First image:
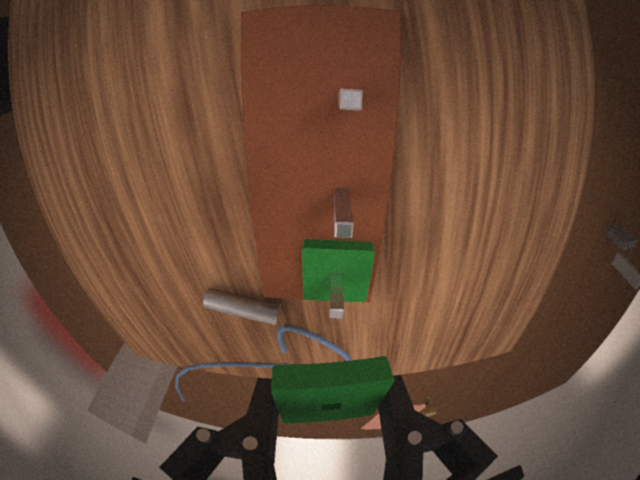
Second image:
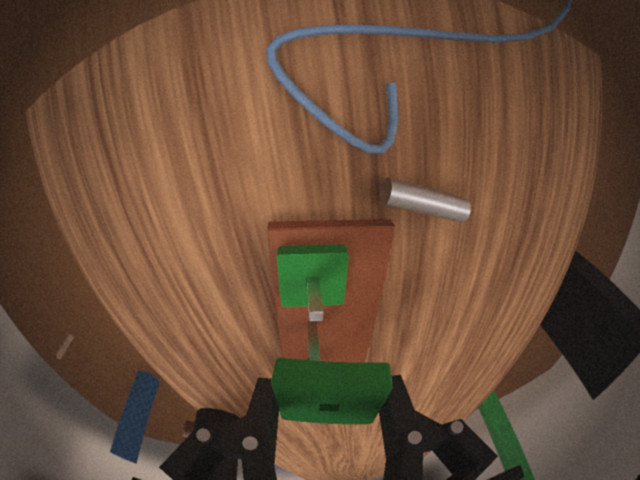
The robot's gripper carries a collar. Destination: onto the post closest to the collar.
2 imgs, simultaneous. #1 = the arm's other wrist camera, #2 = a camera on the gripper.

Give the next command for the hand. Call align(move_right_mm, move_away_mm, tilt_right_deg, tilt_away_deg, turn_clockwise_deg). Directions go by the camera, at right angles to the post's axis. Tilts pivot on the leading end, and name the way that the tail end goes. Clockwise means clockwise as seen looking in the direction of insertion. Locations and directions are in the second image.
align(-2.5, -0.9, 9, 1, 0)
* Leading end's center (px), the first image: x=328, y=385
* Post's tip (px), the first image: x=336, y=314
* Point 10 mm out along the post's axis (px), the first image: x=336, y=331
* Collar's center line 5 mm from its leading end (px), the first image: x=330, y=397
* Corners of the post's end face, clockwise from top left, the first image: x=331, y=310, x=342, y=311, x=341, y=318, x=330, y=318
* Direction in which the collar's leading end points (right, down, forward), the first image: [-0.08, -0.52, 0.85]
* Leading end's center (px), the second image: x=330, y=387
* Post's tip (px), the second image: x=316, y=317
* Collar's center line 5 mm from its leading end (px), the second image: x=329, y=398
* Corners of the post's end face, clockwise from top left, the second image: x=310, y=313, x=322, y=313, x=321, y=320, x=310, y=321
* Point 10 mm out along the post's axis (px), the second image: x=318, y=333
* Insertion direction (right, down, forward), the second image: [-0.07, -0.48, 0.88]
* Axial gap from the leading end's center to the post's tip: 37.9 mm
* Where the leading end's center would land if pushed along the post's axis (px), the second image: x=321, y=318
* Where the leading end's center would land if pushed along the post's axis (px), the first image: x=331, y=313
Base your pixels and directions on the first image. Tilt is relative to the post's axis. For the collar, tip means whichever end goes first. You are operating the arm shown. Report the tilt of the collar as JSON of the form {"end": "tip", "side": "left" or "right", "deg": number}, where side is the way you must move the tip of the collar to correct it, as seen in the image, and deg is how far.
{"end": "tip", "side": "right", "deg": 9}
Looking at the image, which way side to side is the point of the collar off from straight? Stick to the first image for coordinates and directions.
Left
